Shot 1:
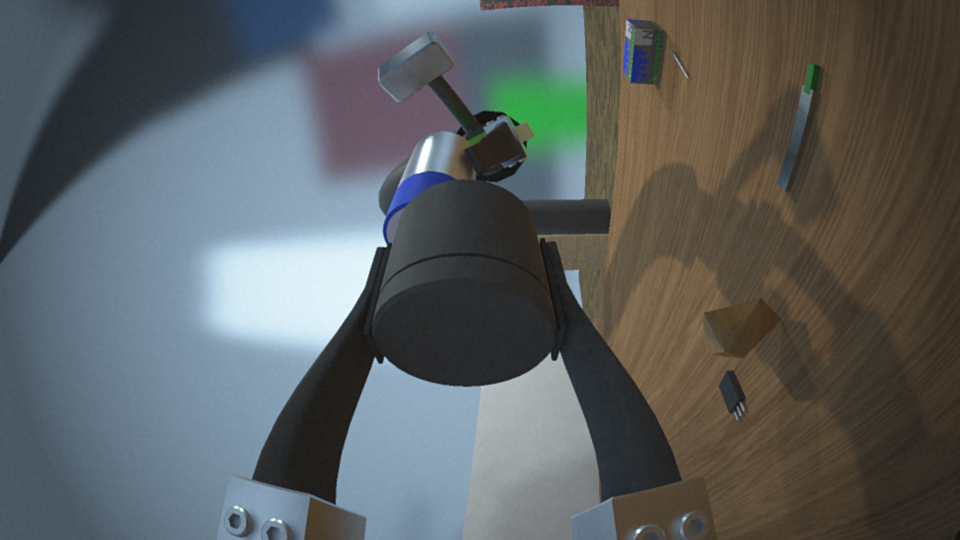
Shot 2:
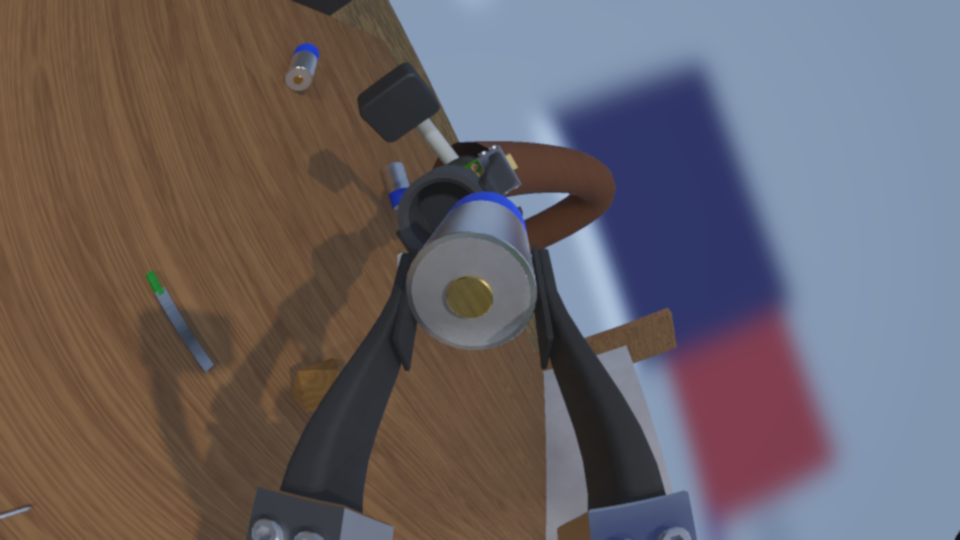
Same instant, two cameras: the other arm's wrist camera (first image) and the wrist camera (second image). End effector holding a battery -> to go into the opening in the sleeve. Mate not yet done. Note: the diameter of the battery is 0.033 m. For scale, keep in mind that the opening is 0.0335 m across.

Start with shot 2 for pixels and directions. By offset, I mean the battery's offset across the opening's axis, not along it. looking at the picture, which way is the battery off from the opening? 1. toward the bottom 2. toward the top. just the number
1

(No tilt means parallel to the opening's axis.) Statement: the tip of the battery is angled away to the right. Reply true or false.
true

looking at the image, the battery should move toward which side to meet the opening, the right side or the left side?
the left side
